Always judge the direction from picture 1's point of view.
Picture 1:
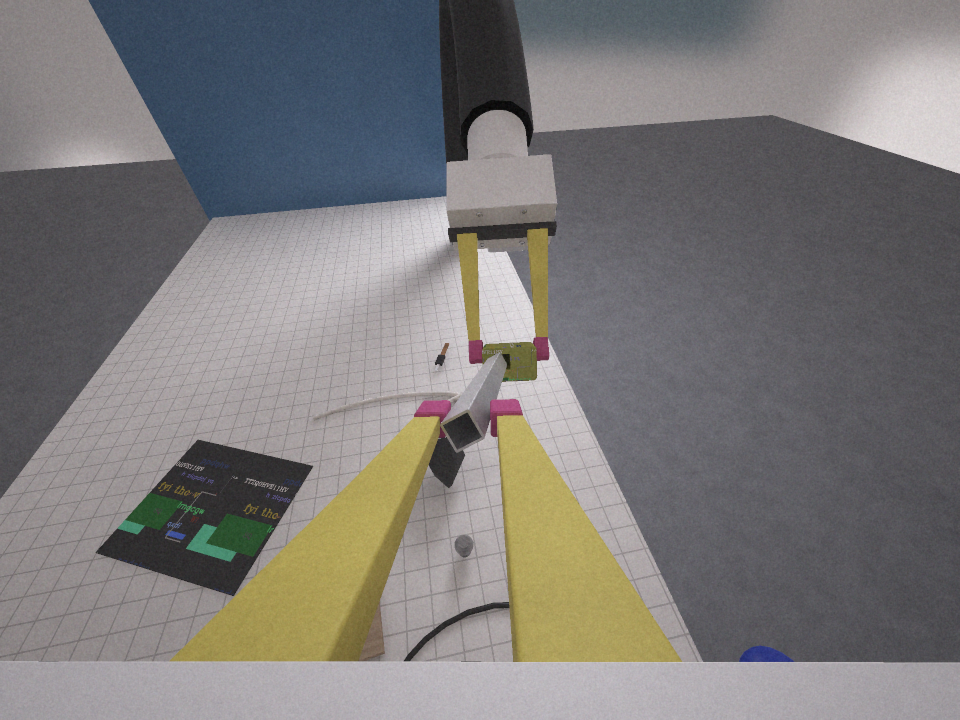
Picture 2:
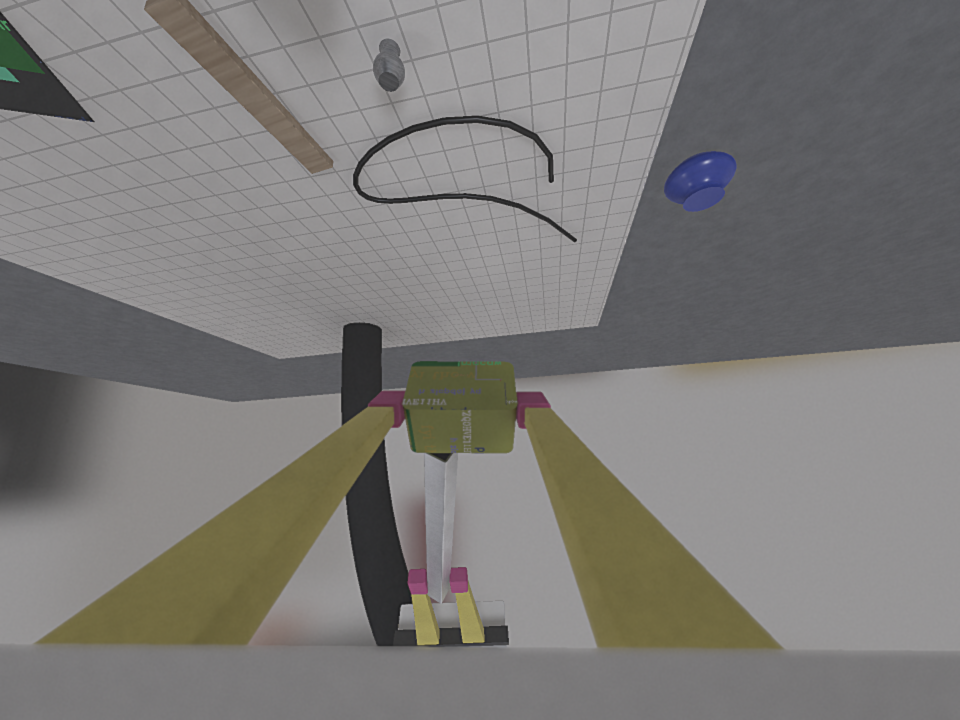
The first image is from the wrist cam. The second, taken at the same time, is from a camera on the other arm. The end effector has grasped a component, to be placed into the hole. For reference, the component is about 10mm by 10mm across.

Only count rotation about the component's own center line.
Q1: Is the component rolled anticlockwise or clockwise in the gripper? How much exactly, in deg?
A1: anticlockwise, 29 degrees

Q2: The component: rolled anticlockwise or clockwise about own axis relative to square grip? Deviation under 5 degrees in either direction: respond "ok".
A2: anticlockwise
